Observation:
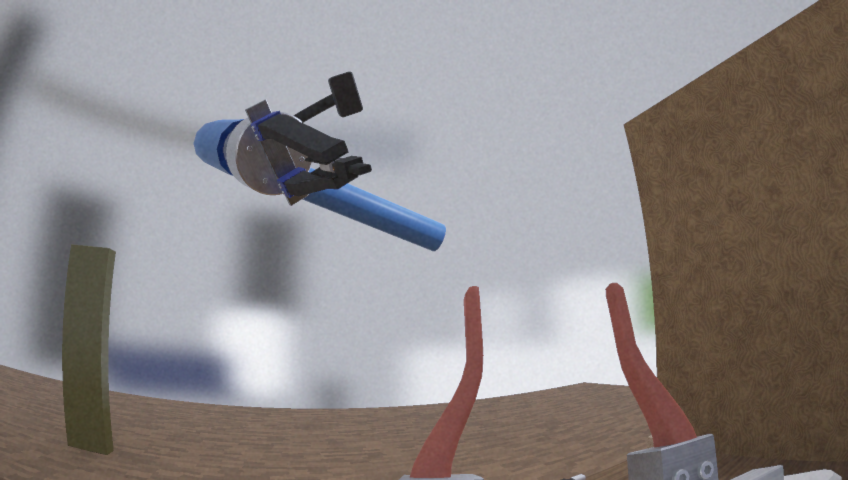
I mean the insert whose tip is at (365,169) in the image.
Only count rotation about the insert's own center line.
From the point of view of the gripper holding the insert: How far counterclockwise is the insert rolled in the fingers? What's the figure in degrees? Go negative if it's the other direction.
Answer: 10
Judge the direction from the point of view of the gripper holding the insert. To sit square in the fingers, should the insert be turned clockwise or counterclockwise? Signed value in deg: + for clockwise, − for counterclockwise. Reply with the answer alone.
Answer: 10
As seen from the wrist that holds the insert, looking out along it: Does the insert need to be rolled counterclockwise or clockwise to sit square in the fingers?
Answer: Clockwise
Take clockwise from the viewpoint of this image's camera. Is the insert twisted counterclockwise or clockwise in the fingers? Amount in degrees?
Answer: Clockwise, 10°
